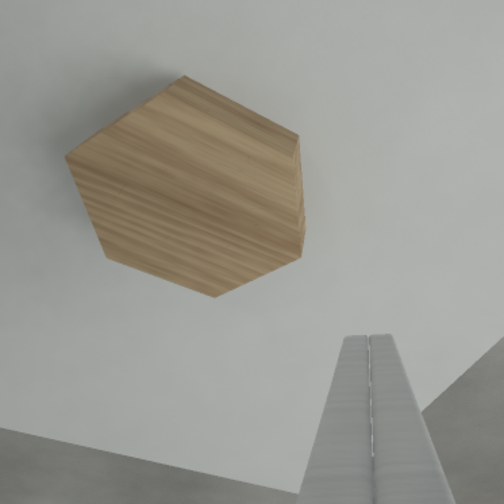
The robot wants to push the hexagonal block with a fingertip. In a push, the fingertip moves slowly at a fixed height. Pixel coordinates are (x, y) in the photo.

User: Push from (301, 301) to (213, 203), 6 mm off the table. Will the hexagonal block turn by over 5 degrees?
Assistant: No.
